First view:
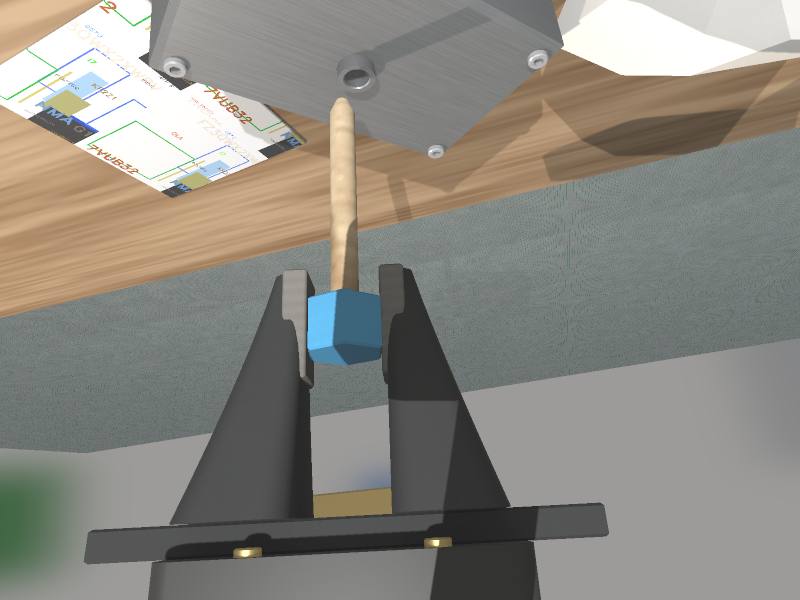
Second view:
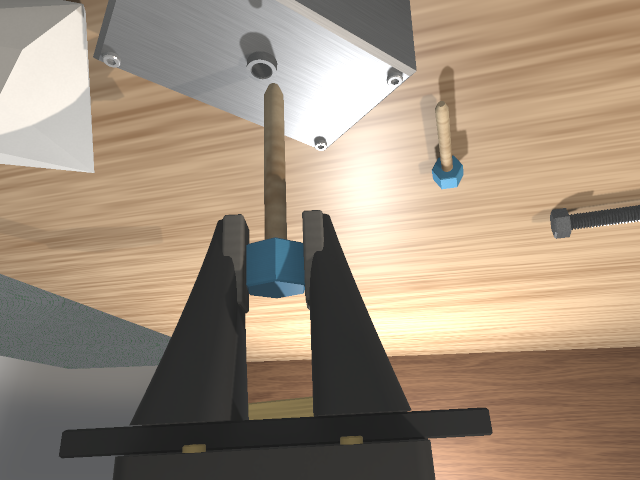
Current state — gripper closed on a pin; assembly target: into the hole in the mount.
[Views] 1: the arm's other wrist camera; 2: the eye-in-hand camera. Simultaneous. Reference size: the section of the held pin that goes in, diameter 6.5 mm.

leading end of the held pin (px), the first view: (342, 102)
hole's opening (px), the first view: (356, 79)
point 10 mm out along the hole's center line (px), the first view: (359, 109)
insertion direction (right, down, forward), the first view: [-0.11, -0.93, 0.34]
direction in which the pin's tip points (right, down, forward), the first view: [-0.05, -0.93, 0.38]
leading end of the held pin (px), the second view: (273, 86)
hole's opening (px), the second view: (261, 71)
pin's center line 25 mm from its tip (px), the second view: (274, 151)
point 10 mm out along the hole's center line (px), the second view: (259, 94)
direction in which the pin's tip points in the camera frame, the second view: [-0.05, -0.93, 0.38]
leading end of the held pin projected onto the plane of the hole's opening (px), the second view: (274, 70)
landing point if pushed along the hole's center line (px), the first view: (340, 81)
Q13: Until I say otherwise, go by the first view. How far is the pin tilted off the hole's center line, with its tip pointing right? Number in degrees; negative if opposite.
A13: 4
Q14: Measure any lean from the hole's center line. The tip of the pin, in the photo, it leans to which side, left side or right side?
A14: right
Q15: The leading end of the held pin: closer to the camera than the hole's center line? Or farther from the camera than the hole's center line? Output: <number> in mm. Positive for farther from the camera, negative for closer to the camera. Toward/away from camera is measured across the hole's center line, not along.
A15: 0.3
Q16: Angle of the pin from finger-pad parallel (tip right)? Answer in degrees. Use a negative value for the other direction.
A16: 0
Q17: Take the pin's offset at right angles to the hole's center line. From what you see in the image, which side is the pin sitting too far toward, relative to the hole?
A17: The left
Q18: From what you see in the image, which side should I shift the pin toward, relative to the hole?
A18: The right
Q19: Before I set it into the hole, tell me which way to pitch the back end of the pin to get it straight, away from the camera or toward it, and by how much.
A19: Away from the camera by 2°
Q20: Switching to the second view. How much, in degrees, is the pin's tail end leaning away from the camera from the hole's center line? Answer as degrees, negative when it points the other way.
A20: 1
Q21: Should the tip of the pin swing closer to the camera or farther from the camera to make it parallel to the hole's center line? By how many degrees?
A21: 1 degree farther
